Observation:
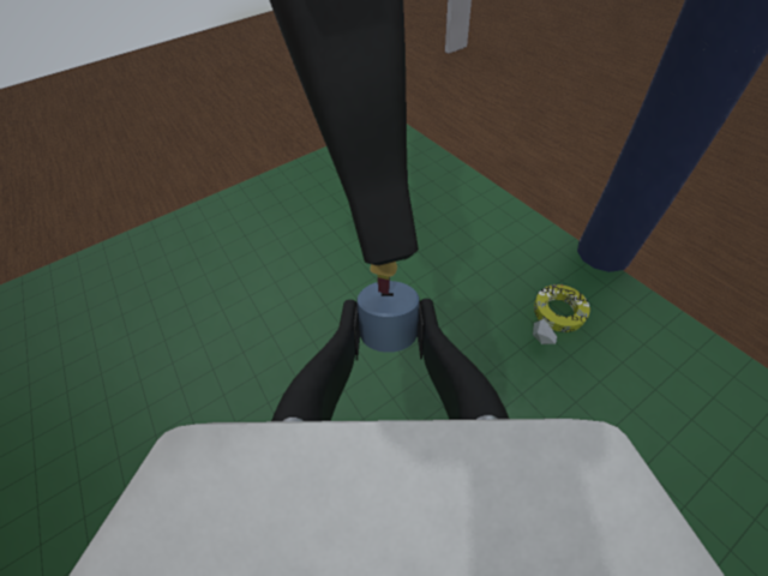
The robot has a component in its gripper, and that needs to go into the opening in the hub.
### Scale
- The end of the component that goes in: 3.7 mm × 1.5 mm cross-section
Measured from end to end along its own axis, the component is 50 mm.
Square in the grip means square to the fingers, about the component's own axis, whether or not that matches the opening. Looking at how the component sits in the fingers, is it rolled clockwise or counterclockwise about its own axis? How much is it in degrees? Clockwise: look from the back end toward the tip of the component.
Unclear from this view: somewhere between 56° clockwise and 9° clockwise. A closer look or another angle would help.
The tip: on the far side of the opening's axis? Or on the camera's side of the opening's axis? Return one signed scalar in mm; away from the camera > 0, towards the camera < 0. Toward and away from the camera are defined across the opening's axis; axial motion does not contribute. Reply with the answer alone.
-1.1
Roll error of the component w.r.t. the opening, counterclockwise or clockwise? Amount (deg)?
Unclear from this view: somewhere between 37° clockwise and 9° counterclockwise. A closer look or another angle would help.
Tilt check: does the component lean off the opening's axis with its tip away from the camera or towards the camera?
Away
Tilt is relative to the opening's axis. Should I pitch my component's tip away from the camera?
No.
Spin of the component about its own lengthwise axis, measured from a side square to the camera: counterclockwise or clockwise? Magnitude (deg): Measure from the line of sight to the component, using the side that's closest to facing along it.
Hard to tell from this view: somewhere between 43° clockwise and 3° counterclockwise. A closer look or another angle would help.
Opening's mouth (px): (387, 294)
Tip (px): (383, 291)
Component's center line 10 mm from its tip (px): (383, 273)
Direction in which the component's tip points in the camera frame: [0.00, 0.59, 0.81]
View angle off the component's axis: 36°
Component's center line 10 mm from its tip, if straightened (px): (383, 265)
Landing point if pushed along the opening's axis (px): (383, 296)
